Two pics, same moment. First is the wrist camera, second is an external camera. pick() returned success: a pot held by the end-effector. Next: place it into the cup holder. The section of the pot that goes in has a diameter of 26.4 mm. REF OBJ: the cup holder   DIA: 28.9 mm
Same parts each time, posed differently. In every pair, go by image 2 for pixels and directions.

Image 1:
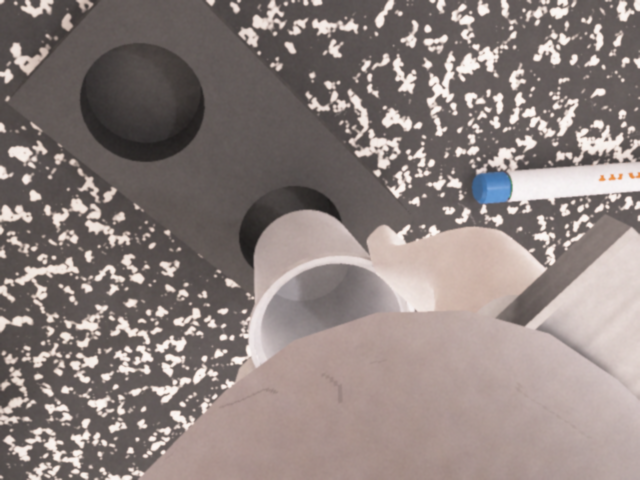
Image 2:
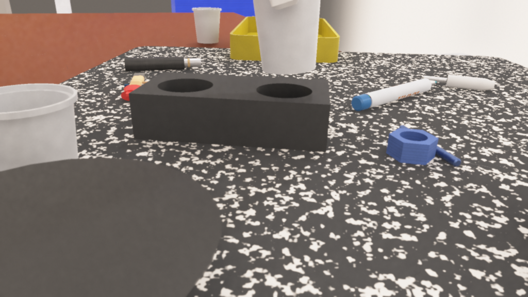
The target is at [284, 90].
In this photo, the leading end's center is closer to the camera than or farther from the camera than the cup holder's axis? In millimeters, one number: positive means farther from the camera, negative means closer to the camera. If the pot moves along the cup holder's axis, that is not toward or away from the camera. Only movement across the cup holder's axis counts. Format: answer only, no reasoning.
-0.1
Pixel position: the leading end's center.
[288, 68]

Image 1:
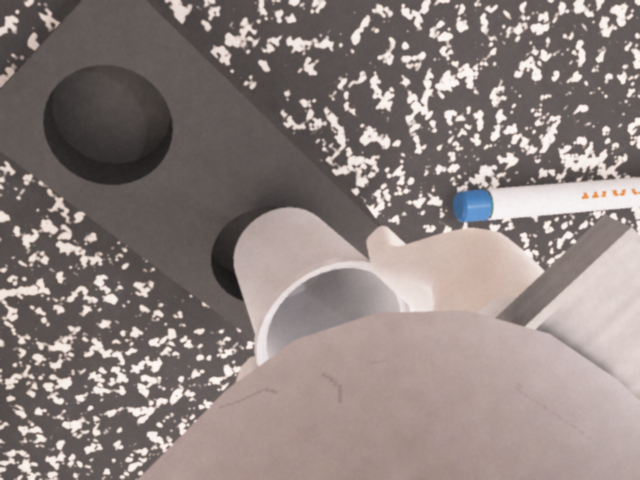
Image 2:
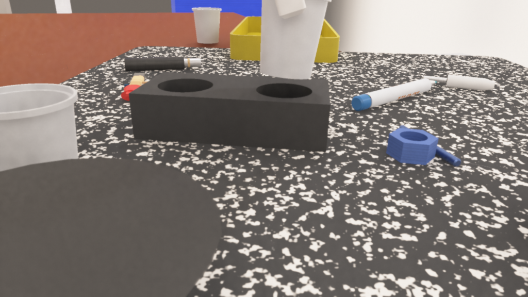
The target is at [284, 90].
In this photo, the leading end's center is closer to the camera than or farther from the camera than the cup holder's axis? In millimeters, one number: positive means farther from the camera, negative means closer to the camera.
5.5
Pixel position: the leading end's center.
[285, 74]

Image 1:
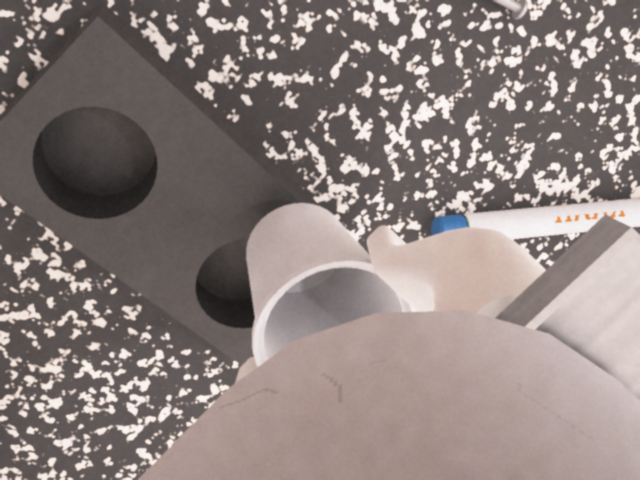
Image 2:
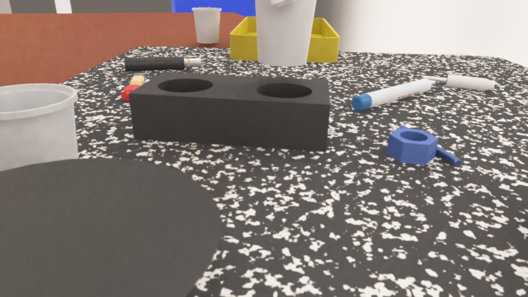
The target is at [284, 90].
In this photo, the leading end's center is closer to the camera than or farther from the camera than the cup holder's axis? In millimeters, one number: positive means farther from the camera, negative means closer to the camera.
19.2
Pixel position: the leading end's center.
[282, 61]

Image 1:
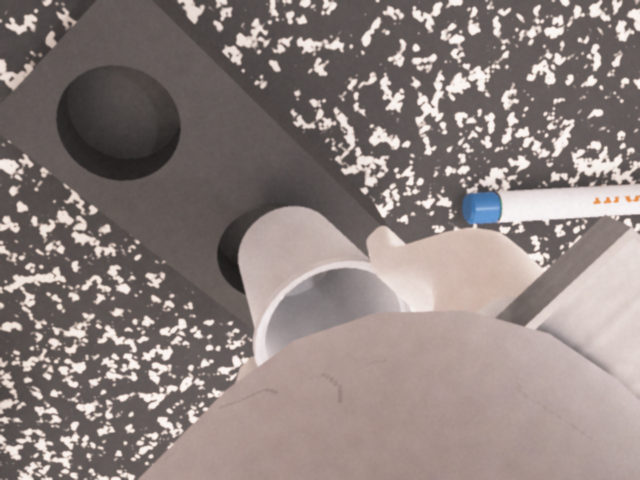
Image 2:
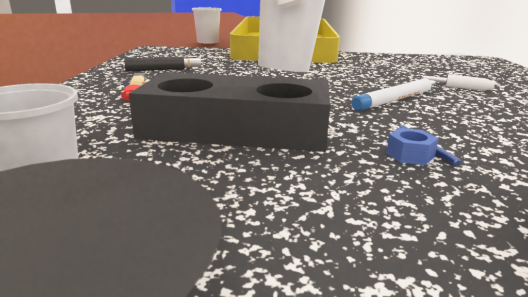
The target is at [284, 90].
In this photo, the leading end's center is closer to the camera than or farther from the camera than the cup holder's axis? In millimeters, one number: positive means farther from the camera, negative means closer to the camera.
6.6
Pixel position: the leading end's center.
[283, 67]
